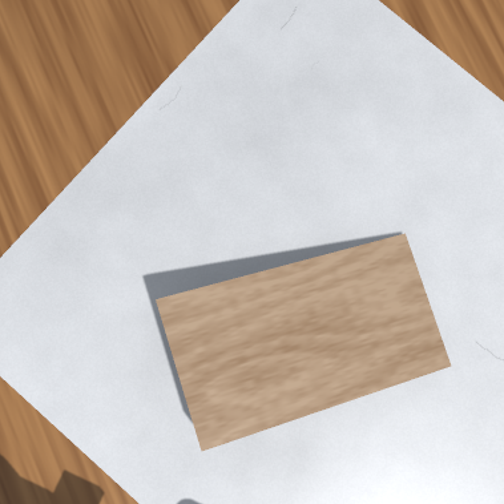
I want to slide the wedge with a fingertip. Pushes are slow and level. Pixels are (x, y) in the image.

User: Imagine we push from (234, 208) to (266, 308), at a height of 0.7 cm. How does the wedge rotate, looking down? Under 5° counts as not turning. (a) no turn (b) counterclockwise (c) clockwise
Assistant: a
